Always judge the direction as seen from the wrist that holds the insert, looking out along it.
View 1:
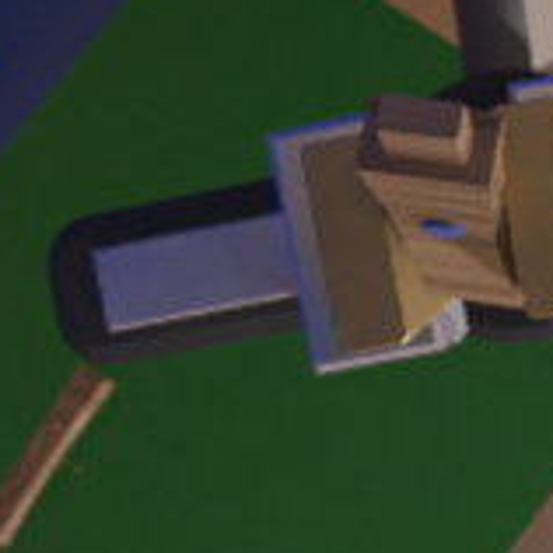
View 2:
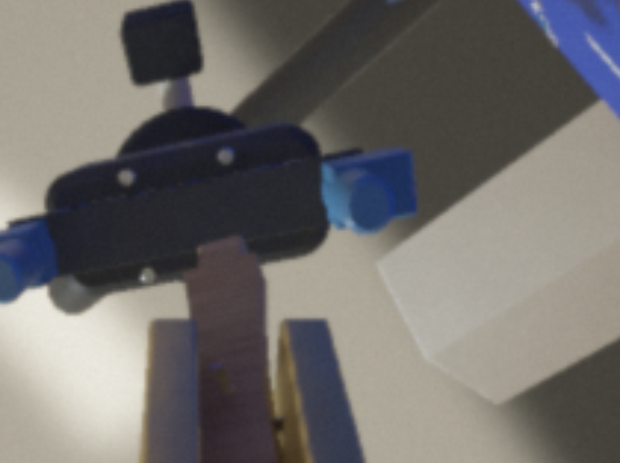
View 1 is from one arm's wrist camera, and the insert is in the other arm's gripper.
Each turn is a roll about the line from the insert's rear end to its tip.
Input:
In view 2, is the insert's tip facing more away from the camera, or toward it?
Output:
away
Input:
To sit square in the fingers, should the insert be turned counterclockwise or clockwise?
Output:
clockwise
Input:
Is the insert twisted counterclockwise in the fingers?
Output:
yes
